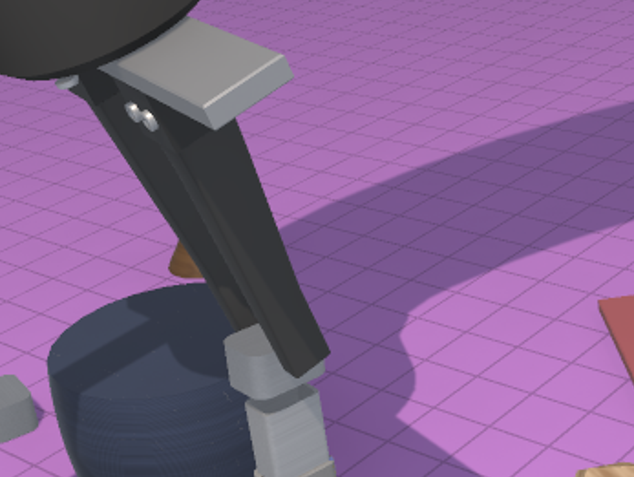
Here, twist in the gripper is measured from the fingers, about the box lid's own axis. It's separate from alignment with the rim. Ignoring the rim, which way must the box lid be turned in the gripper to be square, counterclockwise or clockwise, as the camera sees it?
It must be turned clockwise in the gripper.
